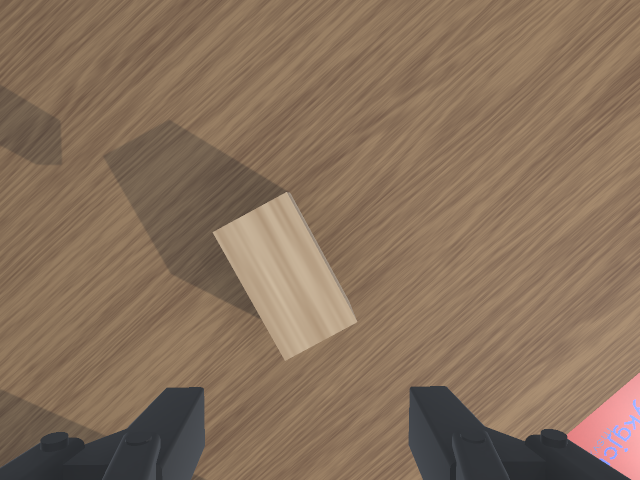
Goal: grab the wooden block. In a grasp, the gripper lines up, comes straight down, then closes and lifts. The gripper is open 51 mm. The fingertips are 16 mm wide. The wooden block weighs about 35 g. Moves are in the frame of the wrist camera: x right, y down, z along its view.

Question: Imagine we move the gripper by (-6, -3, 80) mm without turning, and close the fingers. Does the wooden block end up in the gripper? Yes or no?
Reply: No

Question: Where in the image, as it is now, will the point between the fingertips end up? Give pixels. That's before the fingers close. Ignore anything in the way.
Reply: (297, 341)

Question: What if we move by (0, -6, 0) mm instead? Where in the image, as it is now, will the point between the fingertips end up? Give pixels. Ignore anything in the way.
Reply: (307, 394)

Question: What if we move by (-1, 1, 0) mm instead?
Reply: (303, 421)
